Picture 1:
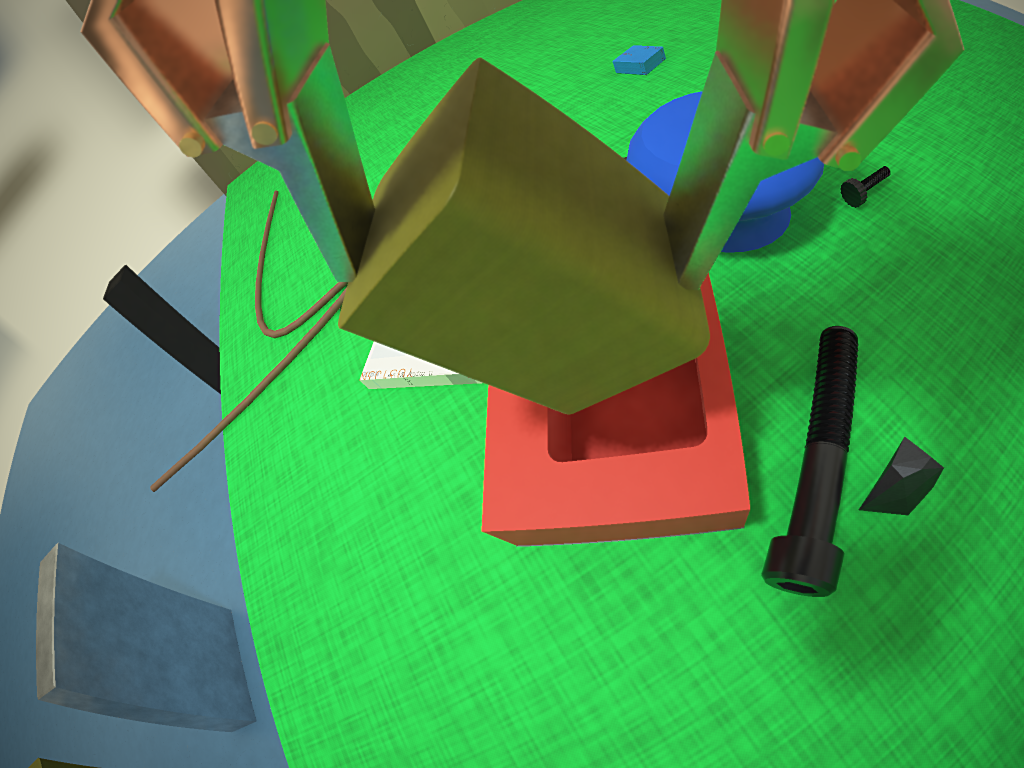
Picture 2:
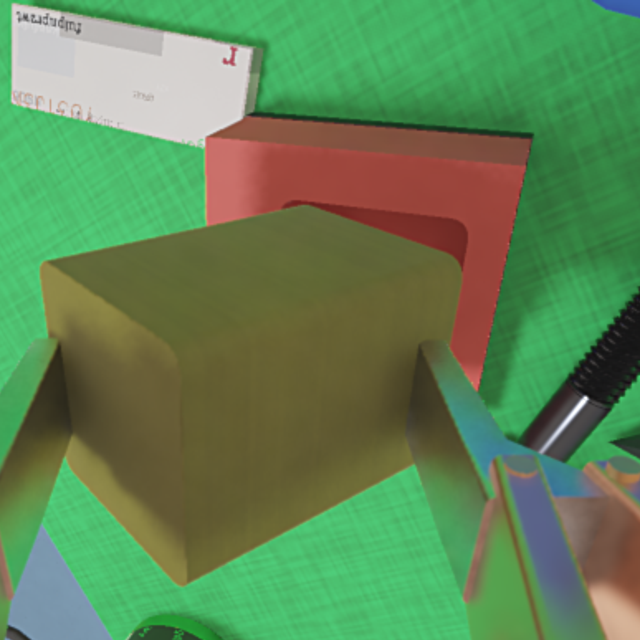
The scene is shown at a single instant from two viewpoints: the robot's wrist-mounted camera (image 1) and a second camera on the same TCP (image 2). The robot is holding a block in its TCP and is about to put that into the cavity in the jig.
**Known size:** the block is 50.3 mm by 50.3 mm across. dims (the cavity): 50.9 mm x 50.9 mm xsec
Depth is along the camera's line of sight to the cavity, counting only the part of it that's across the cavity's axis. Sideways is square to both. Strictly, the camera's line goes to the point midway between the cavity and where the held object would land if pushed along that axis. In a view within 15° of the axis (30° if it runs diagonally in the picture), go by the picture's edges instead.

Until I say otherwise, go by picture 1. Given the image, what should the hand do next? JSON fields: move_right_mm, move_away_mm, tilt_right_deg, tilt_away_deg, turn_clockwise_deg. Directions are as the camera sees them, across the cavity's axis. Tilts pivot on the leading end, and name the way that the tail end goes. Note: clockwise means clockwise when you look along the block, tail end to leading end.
{"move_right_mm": -7.9, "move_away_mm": -4.3, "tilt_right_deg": 30, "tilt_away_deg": -9, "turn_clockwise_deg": 0}
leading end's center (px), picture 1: (622, 307)
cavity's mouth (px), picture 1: (621, 380)
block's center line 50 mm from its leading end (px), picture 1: (470, 221)
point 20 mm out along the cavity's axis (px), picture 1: (609, 351)
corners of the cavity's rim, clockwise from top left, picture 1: (546, 328), (687, 303), (709, 444), (547, 463)
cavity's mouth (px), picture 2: (361, 298)
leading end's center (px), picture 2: (360, 330)
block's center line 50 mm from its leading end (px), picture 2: (185, 393)
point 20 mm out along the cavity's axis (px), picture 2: (343, 327)
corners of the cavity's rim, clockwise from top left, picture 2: (279, 198), (471, 220), (440, 393), (273, 361)
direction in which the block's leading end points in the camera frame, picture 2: [0.80, -0.30, 0.52]
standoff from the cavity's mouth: 32.1 mm
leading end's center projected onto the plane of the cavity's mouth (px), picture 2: (388, 282)
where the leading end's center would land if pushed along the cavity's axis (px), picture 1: (640, 361)
